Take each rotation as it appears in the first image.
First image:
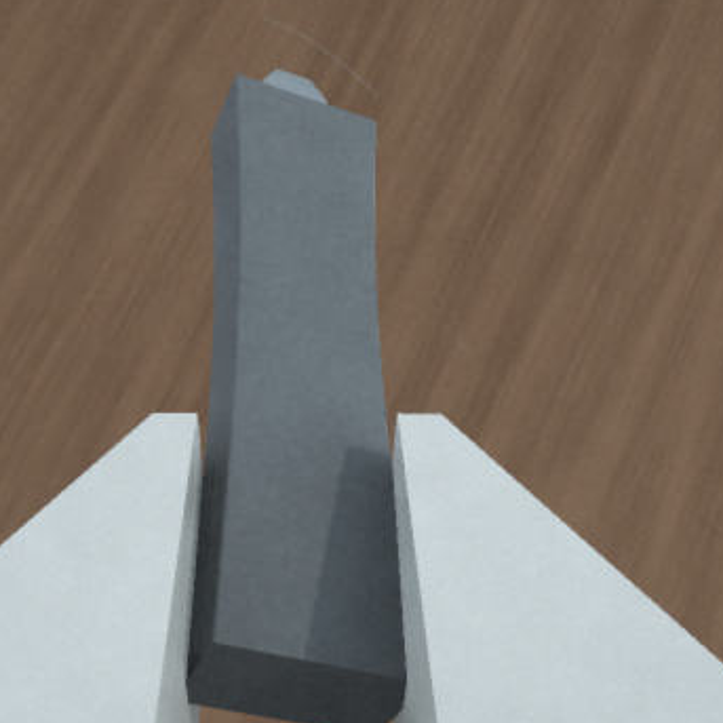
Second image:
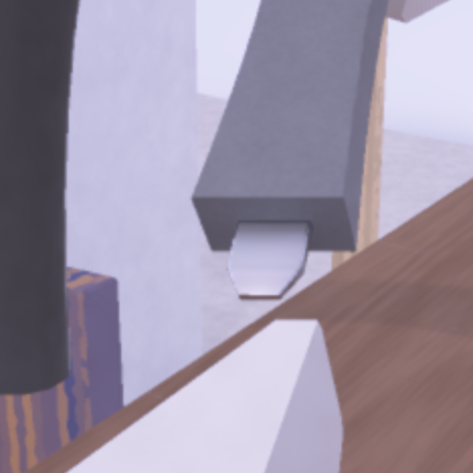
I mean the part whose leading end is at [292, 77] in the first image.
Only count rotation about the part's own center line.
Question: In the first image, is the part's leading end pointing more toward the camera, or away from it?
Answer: away
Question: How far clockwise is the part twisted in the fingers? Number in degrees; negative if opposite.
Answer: 21
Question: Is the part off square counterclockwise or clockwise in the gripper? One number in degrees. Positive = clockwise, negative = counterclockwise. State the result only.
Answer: 21
